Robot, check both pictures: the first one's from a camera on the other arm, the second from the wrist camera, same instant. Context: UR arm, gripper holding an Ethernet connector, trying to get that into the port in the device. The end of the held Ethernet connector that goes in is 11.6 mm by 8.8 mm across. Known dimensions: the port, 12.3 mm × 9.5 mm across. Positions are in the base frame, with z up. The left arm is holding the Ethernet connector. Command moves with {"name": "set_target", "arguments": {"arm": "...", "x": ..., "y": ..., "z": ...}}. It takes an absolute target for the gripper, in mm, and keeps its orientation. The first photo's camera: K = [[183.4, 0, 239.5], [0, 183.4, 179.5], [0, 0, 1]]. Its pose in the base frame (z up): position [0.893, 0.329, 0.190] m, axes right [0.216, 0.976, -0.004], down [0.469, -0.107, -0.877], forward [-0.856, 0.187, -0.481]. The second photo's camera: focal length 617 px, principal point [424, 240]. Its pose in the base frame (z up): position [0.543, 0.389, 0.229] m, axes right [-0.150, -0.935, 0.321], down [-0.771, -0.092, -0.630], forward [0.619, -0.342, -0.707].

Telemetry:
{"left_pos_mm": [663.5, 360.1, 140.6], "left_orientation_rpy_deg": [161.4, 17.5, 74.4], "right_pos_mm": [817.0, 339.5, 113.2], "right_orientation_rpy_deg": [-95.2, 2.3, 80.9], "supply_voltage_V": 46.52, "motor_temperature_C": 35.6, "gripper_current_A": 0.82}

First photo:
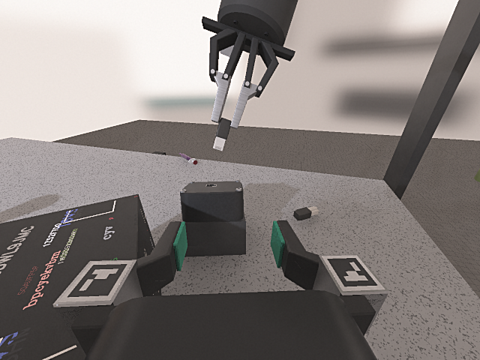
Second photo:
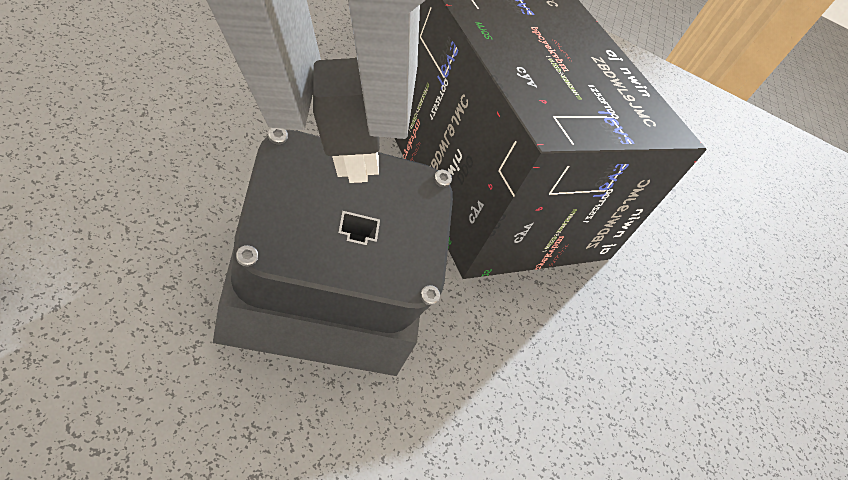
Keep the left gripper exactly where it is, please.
{"name": "set_target", "arguments": {"arm": "left", "x": 663.5, "y": 360.1, "z": 140.6}}
